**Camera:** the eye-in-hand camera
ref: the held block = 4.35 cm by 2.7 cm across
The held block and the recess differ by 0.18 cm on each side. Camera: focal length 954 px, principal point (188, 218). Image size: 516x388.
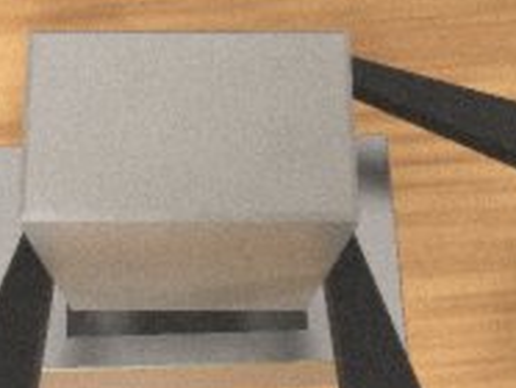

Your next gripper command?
It's lined up and straight, so guide it straight in.
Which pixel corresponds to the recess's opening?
(185, 257)
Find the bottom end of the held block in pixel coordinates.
(188, 242)
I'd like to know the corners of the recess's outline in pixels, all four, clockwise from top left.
(67, 188), (298, 181), (308, 330), (66, 337)
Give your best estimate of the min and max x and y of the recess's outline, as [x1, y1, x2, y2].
[66, 181, 308, 337]
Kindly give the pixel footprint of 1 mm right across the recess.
5.0
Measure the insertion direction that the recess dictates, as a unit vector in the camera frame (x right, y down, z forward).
[0.00, 0.28, 0.96]
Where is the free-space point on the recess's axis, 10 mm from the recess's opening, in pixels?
(185, 244)
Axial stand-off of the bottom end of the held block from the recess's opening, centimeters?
Hard to tell from nearly end-on: roughly 0.00 to 1.90 cm. A look from the side would help.
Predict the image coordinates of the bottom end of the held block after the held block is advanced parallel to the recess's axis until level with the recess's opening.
(188, 253)
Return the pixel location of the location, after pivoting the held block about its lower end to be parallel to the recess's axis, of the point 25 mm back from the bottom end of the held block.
(188, 202)
